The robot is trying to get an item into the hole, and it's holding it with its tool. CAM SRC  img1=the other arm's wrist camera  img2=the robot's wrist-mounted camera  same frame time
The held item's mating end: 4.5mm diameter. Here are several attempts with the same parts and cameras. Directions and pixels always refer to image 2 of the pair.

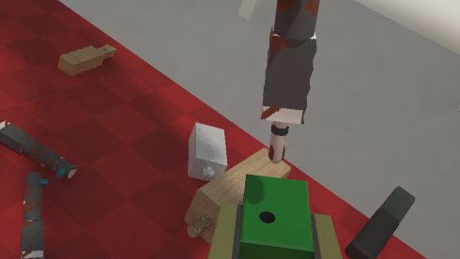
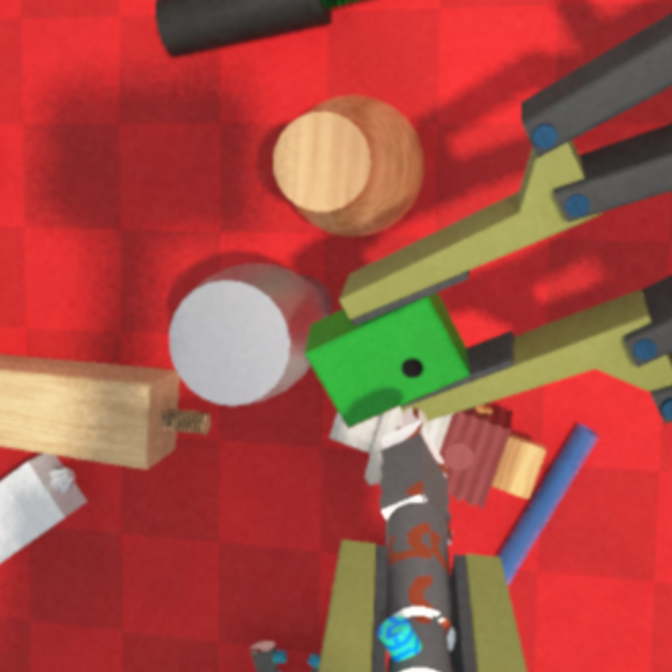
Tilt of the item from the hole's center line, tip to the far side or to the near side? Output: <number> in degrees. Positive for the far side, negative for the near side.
0.0
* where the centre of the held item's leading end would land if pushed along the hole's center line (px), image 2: (412, 368)
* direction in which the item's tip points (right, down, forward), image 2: [0.08, -0.34, 0.93]

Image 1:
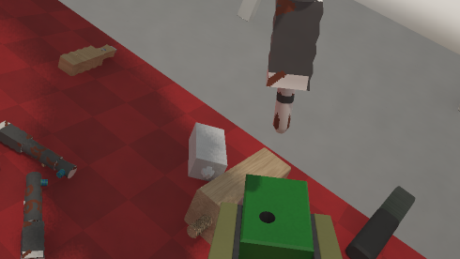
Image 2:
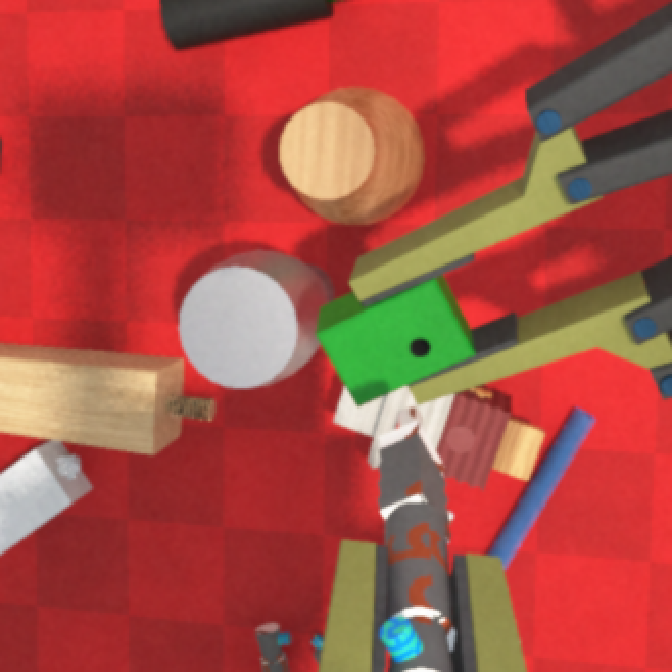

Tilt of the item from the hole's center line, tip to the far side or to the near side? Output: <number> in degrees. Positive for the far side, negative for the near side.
0.0
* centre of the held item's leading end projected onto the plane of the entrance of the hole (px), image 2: (407, 351)
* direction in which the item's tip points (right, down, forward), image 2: [0.07, -0.35, 0.93]

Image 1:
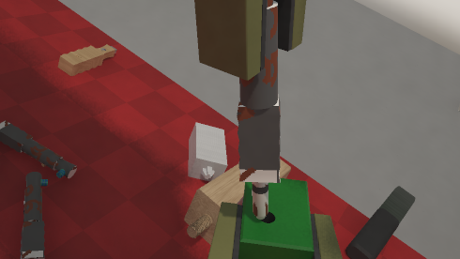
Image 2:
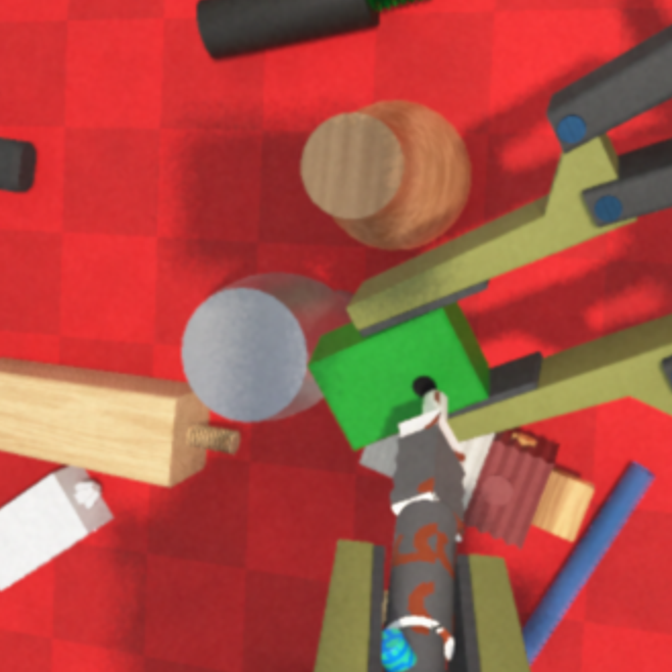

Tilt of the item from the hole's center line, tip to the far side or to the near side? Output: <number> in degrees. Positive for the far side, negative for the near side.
-6.4
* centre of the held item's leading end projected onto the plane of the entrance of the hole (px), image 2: (436, 392)
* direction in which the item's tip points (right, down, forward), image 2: [0.15, -0.42, 0.89]

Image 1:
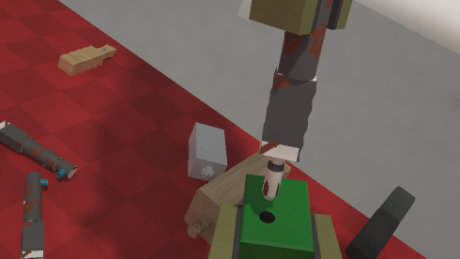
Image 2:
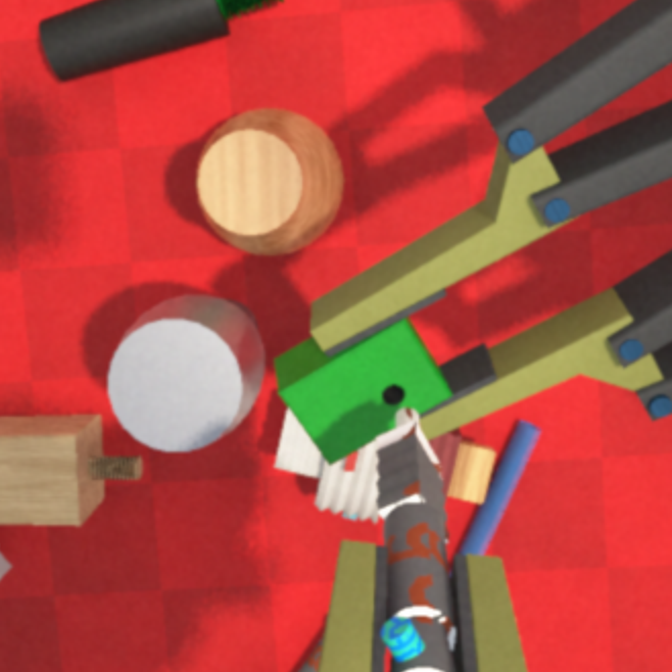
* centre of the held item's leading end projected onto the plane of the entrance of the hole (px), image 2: (399, 393)
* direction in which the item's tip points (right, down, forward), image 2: [0.06, -0.34, 0.94]
